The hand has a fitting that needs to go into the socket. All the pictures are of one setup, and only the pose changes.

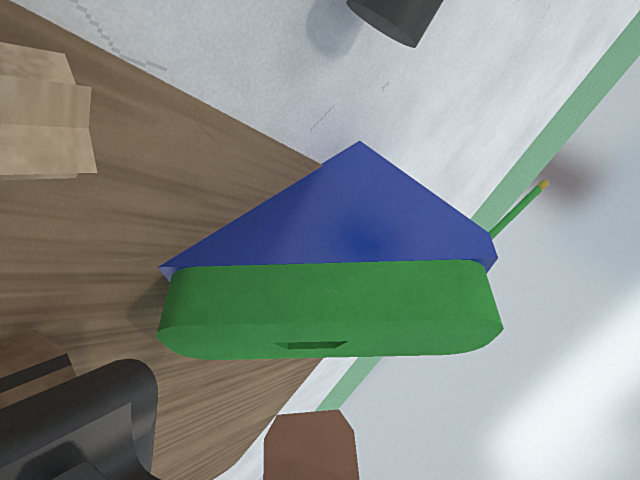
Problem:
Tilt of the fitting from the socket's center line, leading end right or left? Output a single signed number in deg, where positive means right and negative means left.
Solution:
-4
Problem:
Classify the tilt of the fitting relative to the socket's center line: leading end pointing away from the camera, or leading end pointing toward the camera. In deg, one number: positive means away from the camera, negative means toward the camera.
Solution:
0
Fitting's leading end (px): x=308, y=413
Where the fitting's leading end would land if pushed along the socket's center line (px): x=309, y=338

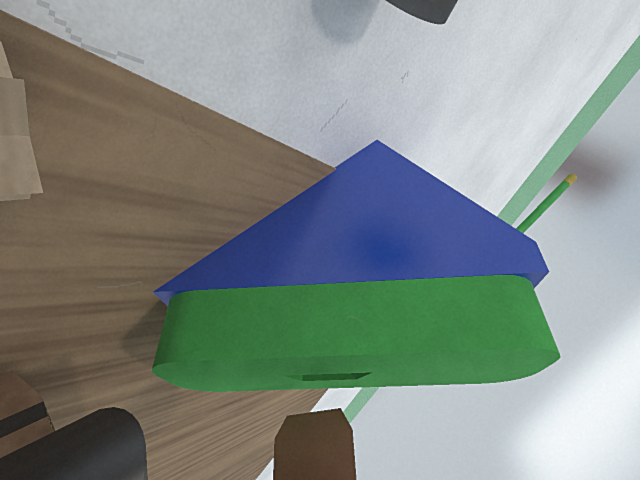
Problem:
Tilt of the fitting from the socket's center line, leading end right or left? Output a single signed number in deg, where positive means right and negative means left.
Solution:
-1
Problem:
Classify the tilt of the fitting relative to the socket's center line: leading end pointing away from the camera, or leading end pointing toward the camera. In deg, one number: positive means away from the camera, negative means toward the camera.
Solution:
2
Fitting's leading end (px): x=316, y=413
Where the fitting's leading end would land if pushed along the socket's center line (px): x=316, y=381
